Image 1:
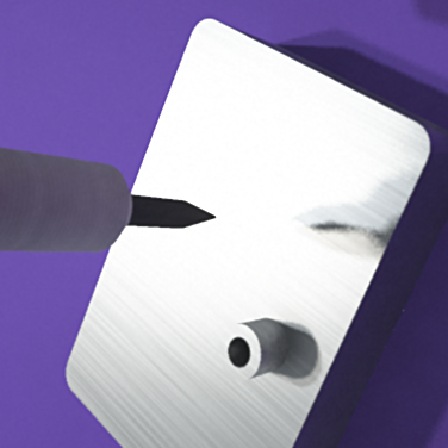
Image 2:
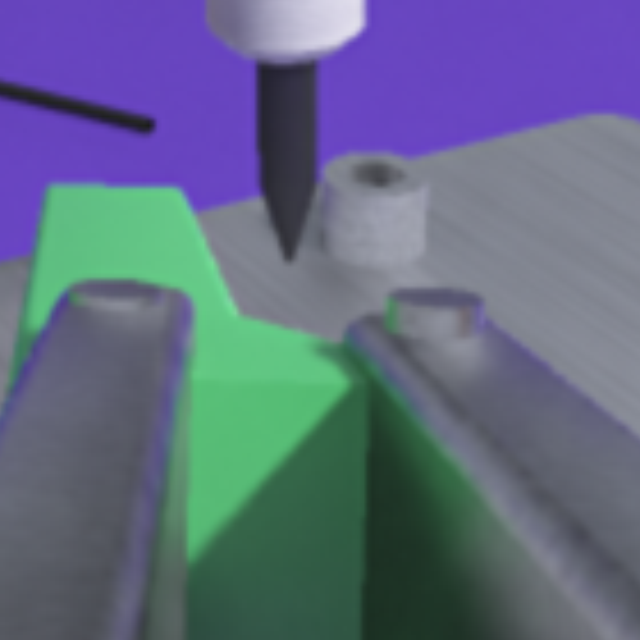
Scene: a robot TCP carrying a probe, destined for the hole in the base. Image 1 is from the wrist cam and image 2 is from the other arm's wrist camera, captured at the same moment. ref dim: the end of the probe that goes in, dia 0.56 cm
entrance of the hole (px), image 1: x=239, y=352
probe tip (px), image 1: x=215, y=217
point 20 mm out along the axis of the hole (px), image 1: x=152, y=376
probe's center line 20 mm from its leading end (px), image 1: x=127, y=209
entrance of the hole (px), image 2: x=375, y=174
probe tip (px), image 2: x=289, y=260
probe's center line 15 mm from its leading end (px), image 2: x=286, y=119
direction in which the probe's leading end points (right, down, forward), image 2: [0.06, 0.92, 0.39]
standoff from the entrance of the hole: 2.6 mm
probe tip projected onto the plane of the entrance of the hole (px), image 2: x=288, y=285
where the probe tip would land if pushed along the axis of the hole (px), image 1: x=225, y=217
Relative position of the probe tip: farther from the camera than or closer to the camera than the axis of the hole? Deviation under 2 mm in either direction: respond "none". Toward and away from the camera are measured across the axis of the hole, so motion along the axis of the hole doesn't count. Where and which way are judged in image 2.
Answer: closer
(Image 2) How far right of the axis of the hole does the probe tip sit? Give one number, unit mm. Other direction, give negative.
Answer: -8.2
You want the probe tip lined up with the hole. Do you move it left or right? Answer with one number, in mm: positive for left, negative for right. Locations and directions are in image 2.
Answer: -8.2
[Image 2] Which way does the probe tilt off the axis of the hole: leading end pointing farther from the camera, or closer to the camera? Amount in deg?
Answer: 2 deg farther
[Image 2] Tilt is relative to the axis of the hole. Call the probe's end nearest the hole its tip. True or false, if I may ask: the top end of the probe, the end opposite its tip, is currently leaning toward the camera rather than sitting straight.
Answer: True
